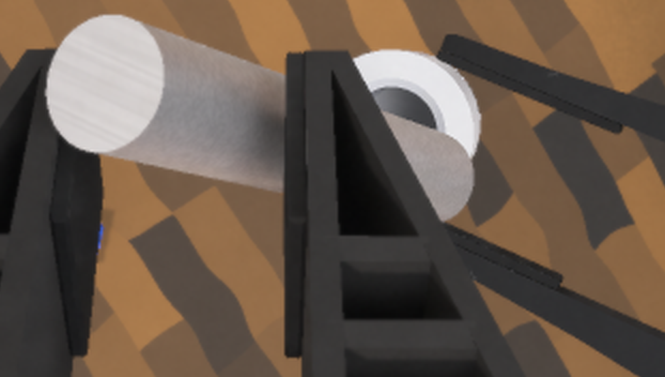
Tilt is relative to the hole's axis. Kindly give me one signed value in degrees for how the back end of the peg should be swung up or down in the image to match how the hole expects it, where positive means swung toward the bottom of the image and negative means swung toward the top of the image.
+10°
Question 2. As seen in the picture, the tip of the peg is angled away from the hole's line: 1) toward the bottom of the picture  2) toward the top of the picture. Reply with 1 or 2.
1
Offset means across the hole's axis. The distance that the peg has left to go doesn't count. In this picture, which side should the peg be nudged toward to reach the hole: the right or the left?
It should be nudged toward the left.
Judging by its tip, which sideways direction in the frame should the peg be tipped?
Left
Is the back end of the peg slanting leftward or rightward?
It slants leftward.
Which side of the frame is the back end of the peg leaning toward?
Left
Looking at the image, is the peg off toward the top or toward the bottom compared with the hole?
It's off toward the bottom of the image.
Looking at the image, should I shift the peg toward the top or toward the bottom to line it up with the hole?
Shift it toward the top of the image.
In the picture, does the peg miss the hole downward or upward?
It misses downward in the picture.
